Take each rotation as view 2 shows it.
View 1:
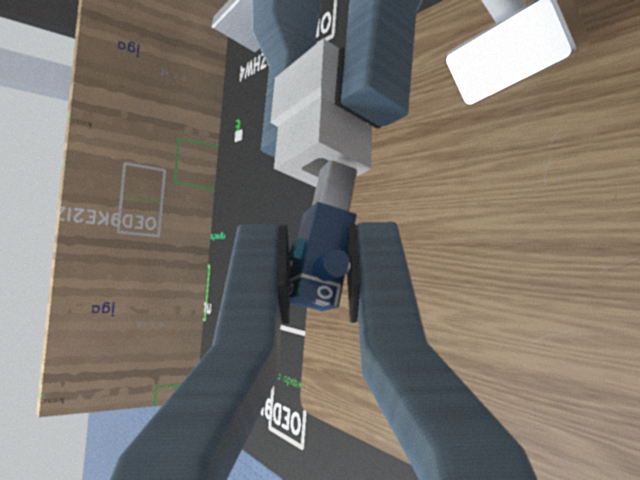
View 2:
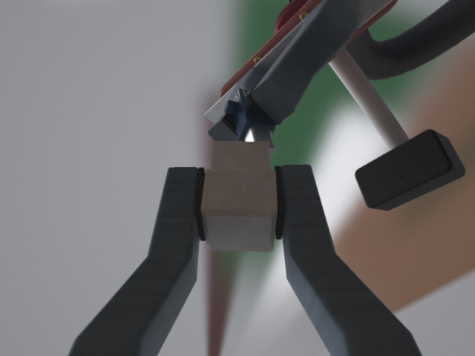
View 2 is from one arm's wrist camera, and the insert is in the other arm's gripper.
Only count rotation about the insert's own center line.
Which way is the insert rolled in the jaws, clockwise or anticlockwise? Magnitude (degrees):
20° anticlockwise
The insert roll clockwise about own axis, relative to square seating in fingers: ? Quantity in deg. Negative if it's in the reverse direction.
-20
